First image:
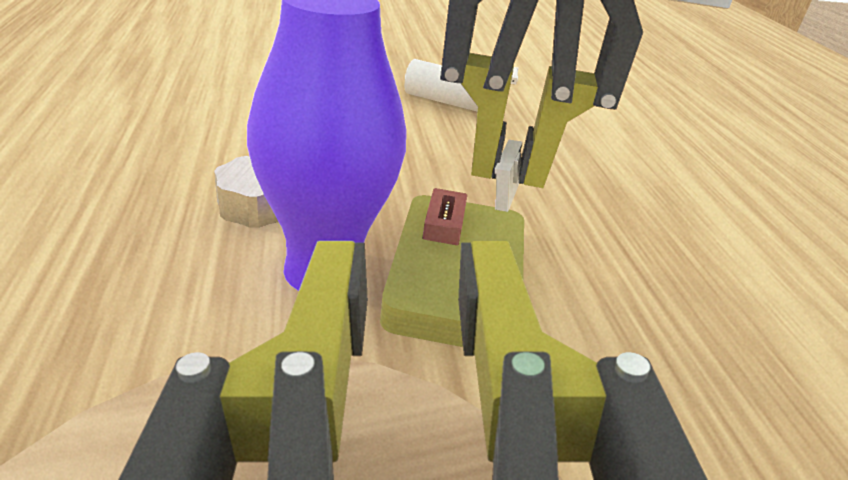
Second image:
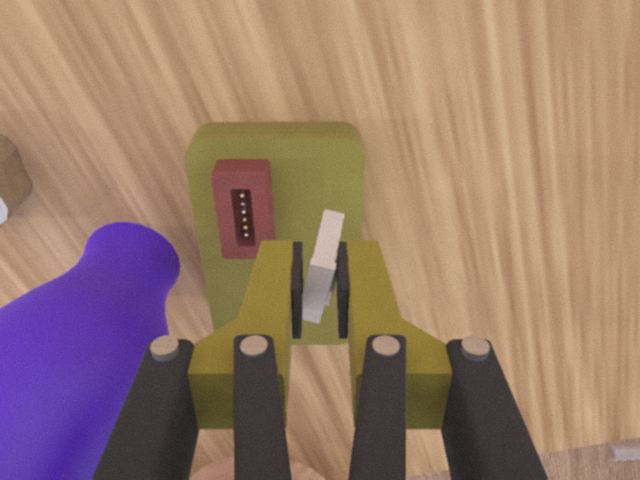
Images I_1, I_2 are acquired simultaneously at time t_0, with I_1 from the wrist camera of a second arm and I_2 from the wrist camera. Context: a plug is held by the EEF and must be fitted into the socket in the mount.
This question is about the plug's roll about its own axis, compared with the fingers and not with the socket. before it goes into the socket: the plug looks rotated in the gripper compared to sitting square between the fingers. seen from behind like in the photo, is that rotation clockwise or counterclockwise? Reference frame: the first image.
clockwise

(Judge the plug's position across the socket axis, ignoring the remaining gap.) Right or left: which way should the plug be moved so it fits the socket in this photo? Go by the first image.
left

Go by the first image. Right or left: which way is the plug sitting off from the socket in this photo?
right

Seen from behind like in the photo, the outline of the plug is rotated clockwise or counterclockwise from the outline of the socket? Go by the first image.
clockwise

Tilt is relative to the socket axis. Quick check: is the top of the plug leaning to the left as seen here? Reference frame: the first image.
Yes.

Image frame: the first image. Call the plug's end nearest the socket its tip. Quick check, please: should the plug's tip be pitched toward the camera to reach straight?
Yes

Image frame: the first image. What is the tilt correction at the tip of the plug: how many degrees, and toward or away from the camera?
9° toward the camera

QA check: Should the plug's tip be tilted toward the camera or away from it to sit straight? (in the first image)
The tip should be tilted 9° toward the camera.
